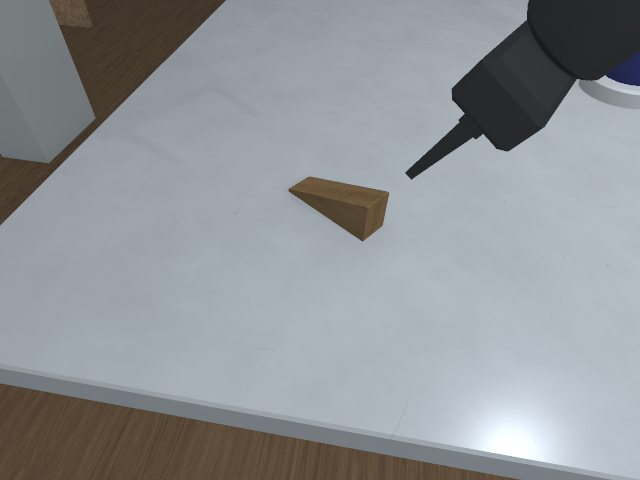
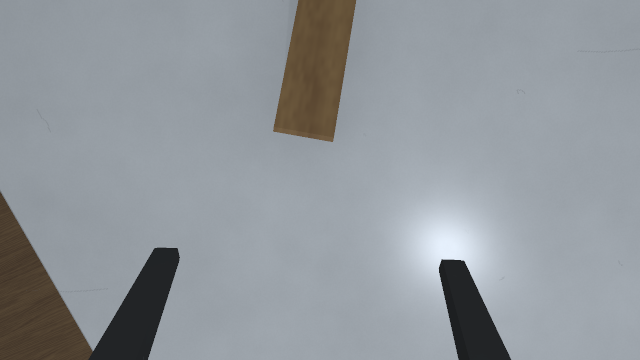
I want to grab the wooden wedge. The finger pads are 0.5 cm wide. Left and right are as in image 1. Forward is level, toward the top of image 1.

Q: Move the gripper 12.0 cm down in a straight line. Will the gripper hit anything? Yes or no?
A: Yes
